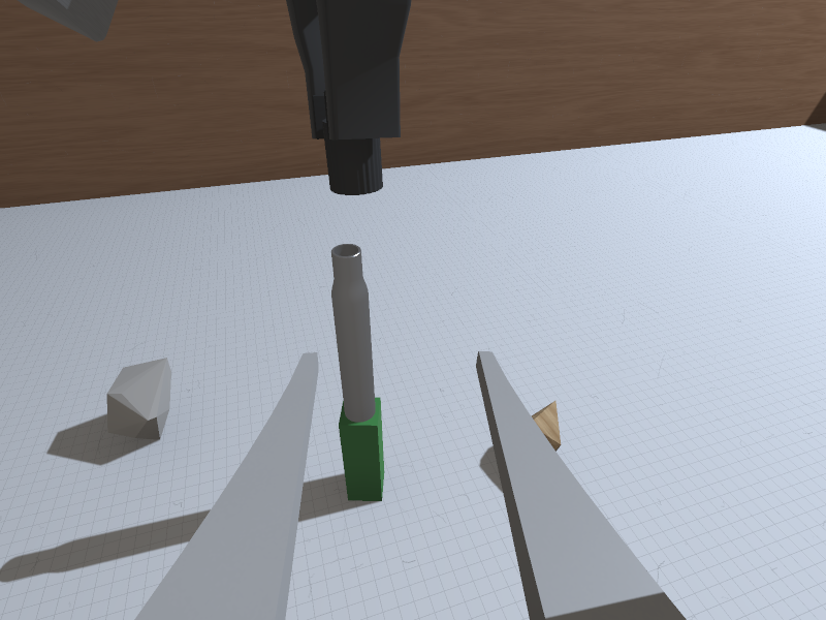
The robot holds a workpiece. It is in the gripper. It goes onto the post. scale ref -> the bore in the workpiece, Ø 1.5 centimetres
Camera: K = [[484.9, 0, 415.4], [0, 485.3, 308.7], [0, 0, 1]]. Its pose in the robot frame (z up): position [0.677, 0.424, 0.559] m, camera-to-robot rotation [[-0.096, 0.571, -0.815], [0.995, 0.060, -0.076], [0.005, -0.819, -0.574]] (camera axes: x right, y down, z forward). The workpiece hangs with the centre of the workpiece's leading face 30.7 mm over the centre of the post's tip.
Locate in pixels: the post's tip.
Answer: x=346, y=250
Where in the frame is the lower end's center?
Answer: x=356, y=187
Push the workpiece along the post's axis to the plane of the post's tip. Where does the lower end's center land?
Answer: x=361, y=256
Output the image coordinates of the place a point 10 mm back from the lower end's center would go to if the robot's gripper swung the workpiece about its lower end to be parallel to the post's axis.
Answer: x=355, y=162
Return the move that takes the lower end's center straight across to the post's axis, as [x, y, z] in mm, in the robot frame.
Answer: [-4.8, -7.7, 0.0]
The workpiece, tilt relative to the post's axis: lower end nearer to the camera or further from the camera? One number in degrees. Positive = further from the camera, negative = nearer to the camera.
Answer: -5
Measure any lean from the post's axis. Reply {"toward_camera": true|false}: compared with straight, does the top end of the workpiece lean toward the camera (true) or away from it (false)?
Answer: {"toward_camera": false}
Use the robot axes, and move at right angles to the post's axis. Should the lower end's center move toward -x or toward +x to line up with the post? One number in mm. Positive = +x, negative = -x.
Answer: -4.8
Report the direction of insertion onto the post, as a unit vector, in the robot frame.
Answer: [0.00, 0.00, -1.00]
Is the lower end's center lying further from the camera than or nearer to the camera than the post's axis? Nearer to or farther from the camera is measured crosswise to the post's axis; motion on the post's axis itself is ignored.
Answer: nearer
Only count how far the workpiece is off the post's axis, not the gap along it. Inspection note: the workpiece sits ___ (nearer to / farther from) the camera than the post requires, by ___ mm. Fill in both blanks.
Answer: Nearer to, 6.4 mm
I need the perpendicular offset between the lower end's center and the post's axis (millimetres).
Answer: 9.0
